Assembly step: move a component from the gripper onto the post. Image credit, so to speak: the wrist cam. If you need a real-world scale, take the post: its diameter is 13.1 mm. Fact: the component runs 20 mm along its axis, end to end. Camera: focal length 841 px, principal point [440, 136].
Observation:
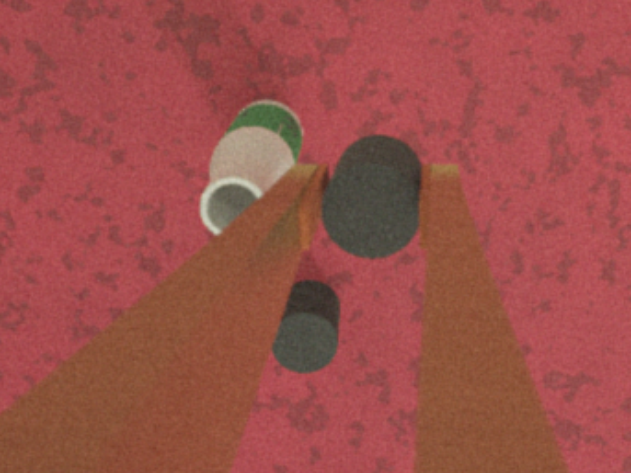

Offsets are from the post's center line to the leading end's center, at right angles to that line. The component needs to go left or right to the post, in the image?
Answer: Left
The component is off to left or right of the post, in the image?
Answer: Right
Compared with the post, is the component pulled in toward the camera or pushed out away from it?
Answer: Pulled in
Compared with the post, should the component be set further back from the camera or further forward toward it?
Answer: Further back
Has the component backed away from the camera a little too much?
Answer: No
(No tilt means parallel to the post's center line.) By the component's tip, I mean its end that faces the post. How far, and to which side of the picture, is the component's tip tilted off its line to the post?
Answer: 4.6° to the right
